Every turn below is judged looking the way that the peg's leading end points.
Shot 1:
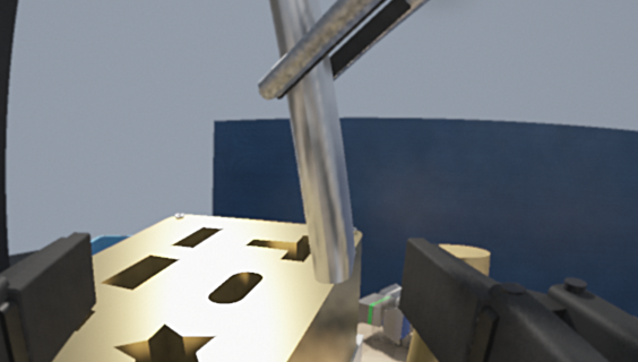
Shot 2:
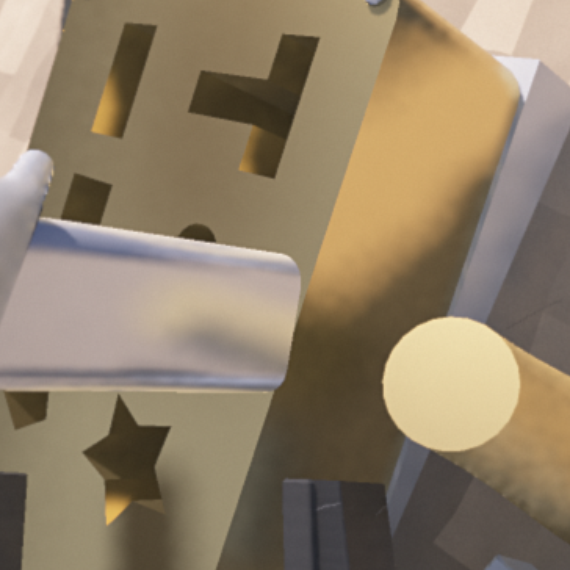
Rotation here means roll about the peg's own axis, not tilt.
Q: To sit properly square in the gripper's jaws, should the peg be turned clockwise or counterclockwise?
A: Clockwise
